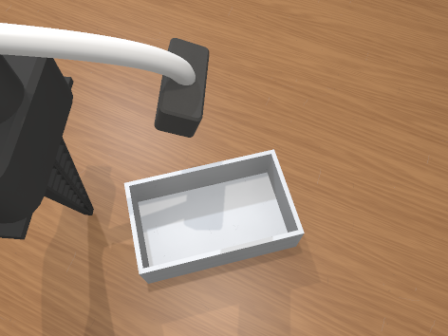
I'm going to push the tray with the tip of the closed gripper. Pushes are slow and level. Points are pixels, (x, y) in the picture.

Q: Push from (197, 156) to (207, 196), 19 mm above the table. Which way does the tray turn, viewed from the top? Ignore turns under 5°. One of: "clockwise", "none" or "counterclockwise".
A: none
